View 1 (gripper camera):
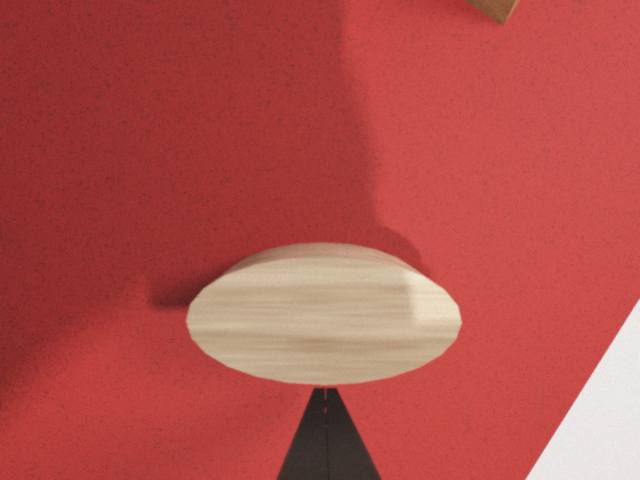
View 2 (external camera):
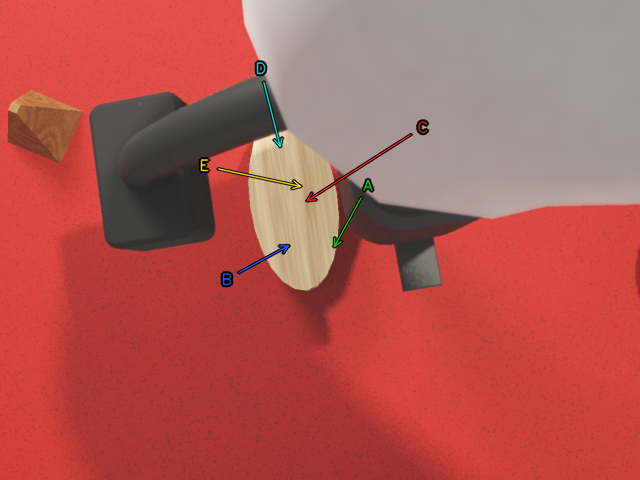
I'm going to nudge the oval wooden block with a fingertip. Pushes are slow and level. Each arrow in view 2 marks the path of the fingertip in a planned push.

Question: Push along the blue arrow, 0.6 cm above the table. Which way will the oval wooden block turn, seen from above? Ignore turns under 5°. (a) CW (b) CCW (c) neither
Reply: b
